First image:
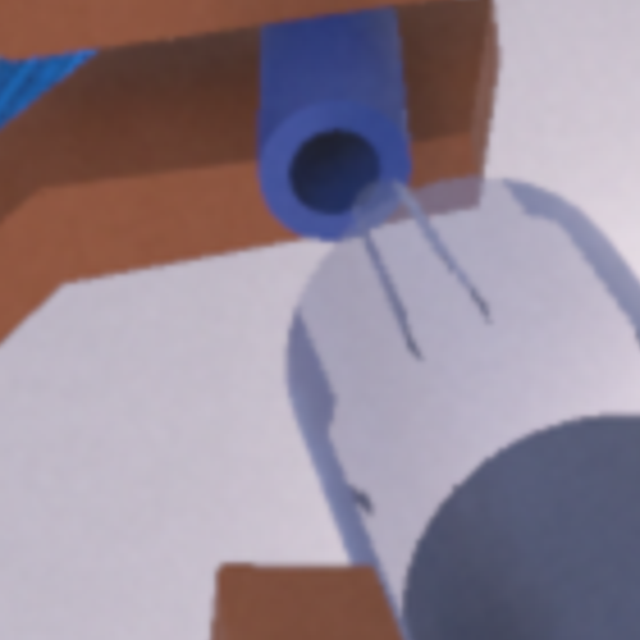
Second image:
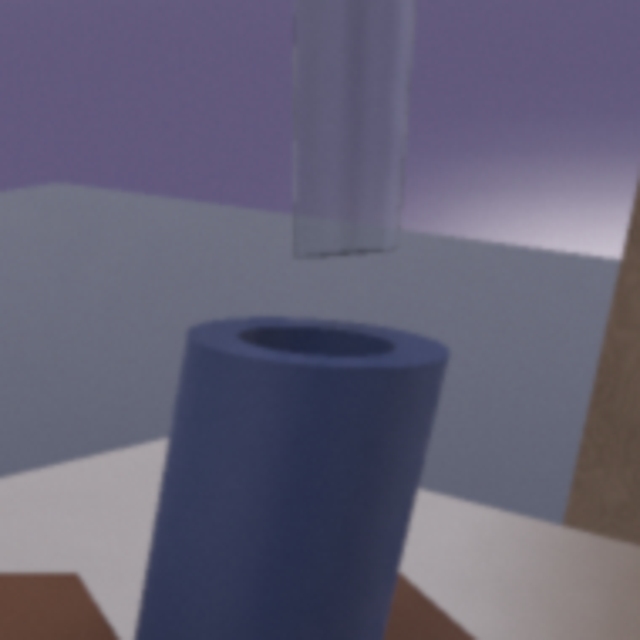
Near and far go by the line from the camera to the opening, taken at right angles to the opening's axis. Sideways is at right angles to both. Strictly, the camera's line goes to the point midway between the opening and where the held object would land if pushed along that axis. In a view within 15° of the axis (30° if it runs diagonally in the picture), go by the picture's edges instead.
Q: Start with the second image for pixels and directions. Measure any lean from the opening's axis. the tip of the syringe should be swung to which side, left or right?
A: left

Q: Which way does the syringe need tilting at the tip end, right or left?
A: Left

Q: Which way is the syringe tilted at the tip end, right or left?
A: Right

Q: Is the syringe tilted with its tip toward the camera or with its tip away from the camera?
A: It's tilted 6° with its tip toward the camera.

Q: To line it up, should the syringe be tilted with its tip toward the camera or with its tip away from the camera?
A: Tilt it 6° with its tip away from the camera.

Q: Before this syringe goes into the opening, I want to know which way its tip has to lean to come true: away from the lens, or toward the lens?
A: Away from the lens

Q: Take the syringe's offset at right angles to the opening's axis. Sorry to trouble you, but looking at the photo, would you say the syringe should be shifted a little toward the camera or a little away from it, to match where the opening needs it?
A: toward

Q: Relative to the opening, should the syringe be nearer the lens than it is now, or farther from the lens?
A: Nearer

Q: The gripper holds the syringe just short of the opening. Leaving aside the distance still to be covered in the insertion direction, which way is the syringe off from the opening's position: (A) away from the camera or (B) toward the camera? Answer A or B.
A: A
